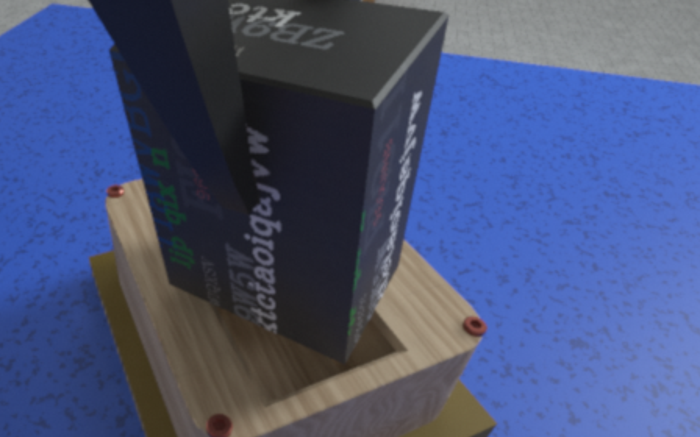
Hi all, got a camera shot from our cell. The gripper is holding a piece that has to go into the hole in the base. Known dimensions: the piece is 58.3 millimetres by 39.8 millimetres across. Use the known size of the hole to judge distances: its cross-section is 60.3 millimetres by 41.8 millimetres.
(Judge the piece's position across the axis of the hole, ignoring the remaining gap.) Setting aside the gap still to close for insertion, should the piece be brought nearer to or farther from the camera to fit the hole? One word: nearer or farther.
nearer

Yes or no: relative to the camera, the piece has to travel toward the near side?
Yes

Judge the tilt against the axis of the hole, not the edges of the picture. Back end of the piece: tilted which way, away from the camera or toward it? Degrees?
Toward the camera, 3°

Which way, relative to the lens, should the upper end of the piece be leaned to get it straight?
Away from the lens

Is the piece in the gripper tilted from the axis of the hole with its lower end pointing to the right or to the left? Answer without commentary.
right

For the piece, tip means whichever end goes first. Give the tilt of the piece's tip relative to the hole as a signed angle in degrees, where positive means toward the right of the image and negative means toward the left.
+5°

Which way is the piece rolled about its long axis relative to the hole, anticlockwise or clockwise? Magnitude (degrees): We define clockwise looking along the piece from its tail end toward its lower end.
34° anticlockwise

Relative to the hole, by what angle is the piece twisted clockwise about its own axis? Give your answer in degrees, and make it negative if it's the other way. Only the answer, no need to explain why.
-34

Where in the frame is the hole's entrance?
[284, 295]

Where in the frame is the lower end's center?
[282, 276]

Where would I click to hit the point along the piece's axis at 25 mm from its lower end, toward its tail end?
[281, 217]

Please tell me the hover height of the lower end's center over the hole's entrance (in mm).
6.0

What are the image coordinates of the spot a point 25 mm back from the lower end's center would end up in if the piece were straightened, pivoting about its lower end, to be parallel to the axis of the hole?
[290, 214]

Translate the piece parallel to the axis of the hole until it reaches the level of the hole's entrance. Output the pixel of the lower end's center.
[281, 290]

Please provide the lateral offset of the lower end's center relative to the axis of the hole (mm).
2.6
